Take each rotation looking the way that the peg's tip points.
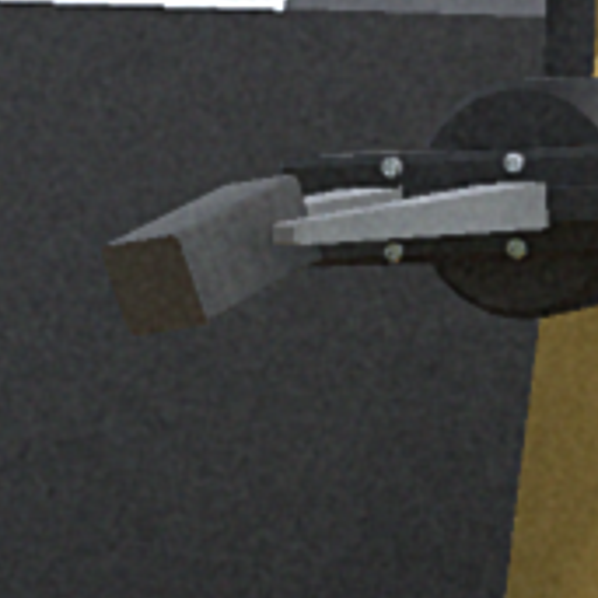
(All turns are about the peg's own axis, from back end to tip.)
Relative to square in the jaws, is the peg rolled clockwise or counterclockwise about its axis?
Clockwise

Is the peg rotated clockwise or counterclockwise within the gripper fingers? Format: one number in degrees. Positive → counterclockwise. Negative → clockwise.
-8
